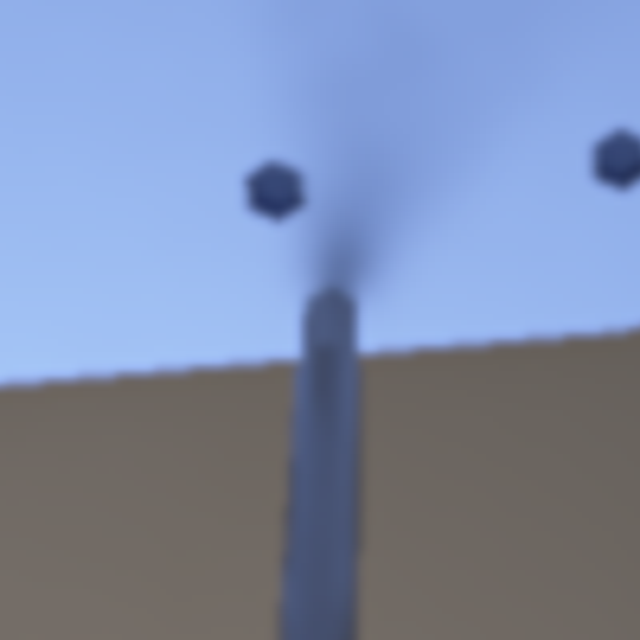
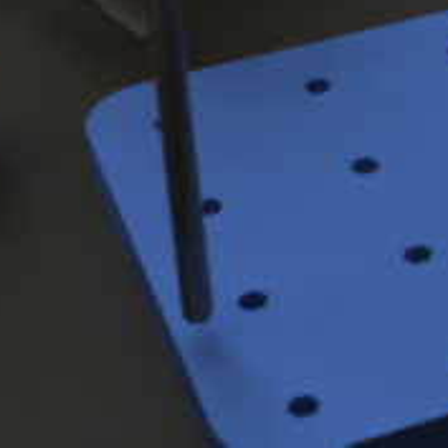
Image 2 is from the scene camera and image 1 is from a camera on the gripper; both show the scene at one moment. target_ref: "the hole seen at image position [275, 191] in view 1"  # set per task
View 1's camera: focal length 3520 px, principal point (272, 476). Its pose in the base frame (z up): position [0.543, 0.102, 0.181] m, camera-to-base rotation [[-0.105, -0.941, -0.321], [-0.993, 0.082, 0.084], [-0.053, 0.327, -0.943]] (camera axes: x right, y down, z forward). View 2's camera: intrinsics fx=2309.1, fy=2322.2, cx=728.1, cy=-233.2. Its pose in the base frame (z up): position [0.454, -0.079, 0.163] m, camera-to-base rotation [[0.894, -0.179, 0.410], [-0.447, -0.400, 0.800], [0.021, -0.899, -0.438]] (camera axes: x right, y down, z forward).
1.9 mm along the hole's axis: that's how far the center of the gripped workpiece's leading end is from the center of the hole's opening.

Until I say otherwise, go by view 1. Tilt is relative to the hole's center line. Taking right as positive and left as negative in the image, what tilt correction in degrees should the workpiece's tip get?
2°
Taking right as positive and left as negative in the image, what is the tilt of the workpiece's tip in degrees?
-2°
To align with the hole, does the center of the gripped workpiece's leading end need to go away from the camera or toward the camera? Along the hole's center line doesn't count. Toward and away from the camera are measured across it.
toward
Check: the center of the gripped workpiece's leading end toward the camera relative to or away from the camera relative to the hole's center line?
away
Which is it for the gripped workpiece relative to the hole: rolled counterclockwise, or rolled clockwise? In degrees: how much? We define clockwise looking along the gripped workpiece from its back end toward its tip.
clockwise, 6°
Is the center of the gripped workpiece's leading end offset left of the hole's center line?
no
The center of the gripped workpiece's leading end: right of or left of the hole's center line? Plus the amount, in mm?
right, 3.9 mm
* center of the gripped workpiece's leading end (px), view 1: (330, 314)
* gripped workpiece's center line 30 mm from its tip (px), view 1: (322, 520)
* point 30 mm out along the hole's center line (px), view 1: (239, 364)
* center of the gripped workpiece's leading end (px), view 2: (198, 315)
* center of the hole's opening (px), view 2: (252, 300)
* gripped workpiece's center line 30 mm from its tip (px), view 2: (170, 74)
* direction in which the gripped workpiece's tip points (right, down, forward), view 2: [-0.02, 0.89, 0.46]
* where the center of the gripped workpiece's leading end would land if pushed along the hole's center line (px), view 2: (199, 330)
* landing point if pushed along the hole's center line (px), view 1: (332, 303)
